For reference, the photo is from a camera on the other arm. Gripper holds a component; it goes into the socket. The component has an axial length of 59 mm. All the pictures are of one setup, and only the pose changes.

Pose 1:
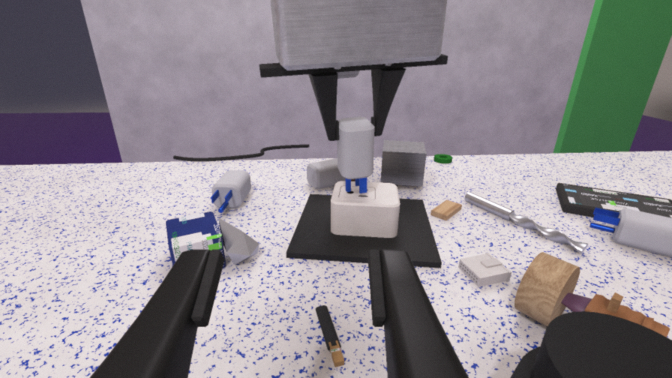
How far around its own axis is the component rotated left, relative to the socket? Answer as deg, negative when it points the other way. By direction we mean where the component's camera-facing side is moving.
-18.0

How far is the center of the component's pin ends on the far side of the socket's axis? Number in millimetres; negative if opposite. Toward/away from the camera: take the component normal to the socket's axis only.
-1.2

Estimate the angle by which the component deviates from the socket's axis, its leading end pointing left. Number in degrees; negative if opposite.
-1.6

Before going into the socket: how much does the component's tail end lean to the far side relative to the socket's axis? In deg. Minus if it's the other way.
-6.0

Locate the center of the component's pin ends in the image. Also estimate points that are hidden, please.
(355, 190)

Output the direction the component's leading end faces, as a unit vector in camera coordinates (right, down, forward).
[0.03, 0.87, 0.50]

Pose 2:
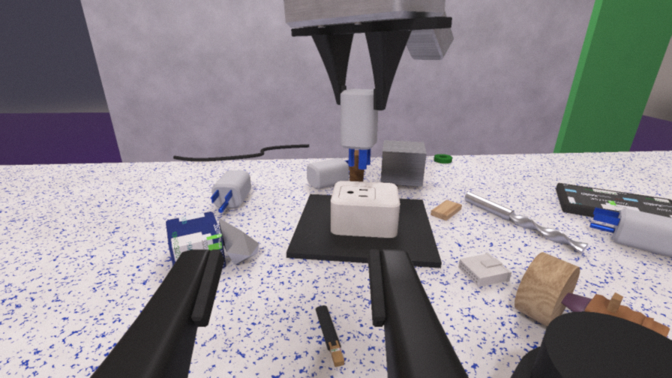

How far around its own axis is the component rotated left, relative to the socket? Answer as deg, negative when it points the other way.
12.3

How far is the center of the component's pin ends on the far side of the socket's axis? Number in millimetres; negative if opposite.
-4.6

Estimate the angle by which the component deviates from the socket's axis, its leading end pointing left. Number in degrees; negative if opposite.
-0.7

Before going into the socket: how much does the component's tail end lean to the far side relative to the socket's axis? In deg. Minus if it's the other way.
3.7

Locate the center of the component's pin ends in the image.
(358, 166)

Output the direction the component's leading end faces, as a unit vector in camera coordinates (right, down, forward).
[0.00, 0.94, 0.34]

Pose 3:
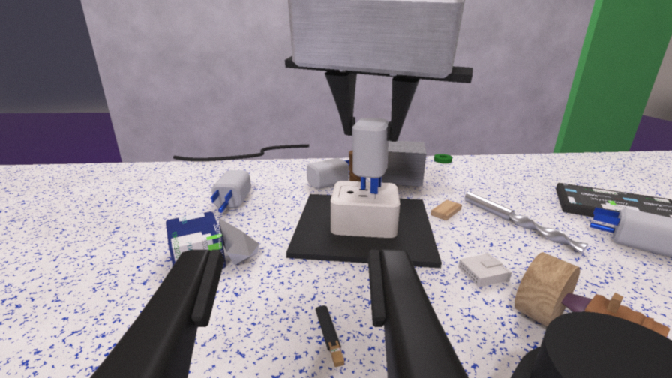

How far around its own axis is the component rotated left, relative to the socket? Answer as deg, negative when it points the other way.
13.1

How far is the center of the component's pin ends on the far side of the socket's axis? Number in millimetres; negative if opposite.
5.5

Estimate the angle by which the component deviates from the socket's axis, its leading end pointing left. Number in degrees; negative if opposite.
-1.7

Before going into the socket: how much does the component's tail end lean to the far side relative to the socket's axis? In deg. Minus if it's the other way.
-4.5

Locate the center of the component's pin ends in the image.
(369, 189)

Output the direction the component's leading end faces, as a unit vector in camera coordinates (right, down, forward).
[0.03, 0.88, 0.47]

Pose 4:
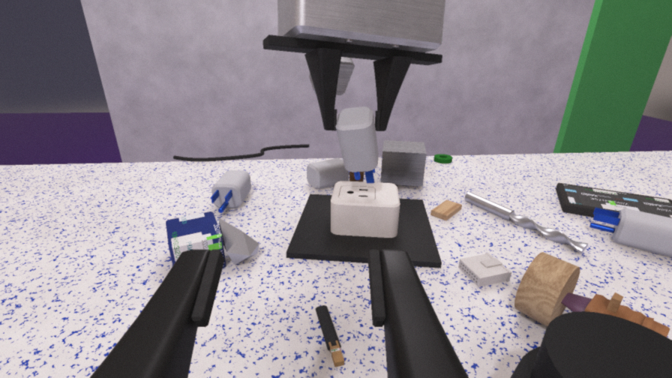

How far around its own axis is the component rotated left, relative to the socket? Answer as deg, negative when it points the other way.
3.6

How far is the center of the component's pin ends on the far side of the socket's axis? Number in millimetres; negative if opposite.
-2.0

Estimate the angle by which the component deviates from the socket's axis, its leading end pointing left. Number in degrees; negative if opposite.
-9.6

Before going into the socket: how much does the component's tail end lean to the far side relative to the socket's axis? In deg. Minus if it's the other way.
-19.6

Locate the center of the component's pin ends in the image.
(364, 178)

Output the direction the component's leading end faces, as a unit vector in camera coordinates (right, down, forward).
[0.19, 0.72, 0.66]

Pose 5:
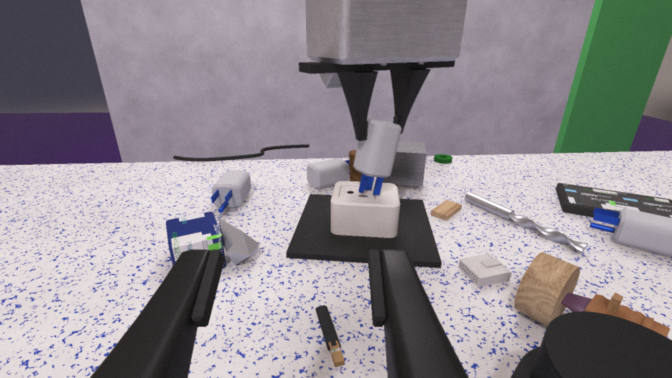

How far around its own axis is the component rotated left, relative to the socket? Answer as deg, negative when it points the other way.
-32.3

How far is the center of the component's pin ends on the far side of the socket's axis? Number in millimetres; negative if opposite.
-3.8

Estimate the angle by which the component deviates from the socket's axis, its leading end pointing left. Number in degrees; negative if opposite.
9.4

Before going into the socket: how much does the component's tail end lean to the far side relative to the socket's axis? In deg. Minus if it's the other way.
8.8

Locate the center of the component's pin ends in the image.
(366, 192)

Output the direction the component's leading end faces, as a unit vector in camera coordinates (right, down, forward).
[-0.18, 0.95, 0.27]

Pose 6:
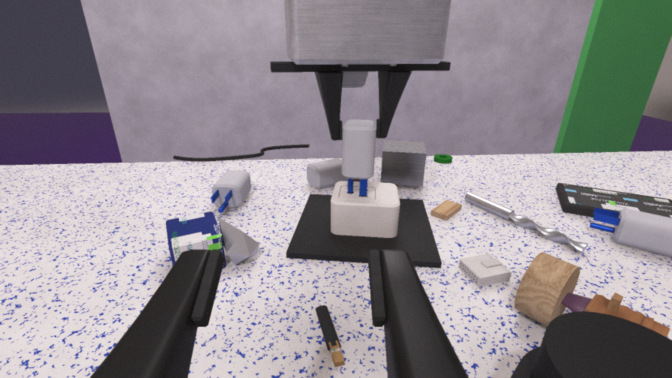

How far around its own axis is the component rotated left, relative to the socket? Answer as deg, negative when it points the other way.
0.0

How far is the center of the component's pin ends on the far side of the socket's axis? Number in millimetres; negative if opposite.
0.1

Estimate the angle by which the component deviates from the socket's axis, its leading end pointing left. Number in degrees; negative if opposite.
0.0

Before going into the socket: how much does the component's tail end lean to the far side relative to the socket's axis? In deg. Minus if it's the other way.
-0.1

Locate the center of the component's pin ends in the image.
(357, 192)

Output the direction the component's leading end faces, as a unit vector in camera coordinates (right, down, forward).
[-0.01, 0.91, 0.41]

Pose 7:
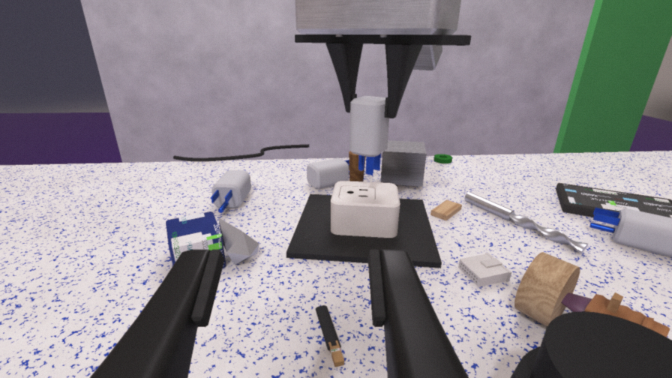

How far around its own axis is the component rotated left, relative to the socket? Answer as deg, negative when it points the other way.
26.7

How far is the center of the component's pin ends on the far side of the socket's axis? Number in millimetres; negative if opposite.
4.3

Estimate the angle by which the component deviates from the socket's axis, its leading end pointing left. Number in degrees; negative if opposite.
0.0

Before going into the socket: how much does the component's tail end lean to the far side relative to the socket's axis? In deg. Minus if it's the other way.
0.0

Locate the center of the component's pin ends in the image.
(367, 171)

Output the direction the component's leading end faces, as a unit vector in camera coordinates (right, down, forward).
[-0.01, 0.91, 0.40]

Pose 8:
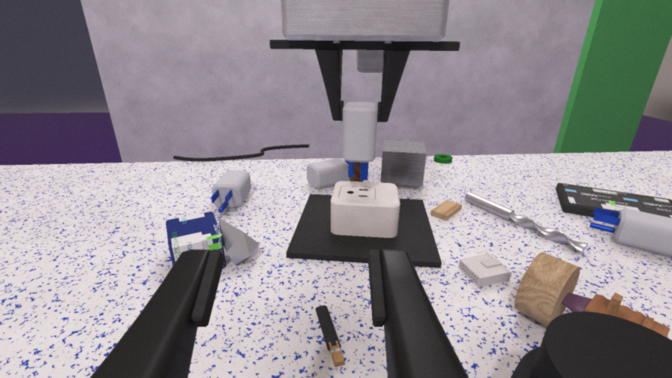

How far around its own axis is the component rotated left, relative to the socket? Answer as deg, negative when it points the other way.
0.0

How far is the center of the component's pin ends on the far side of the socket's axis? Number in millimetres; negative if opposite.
0.0

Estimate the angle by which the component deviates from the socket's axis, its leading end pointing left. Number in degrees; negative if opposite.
0.0

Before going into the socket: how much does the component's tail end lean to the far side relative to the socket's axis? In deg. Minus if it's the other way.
0.0

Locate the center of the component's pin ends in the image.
(357, 176)

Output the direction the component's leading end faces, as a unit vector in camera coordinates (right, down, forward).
[-0.01, 0.91, 0.40]
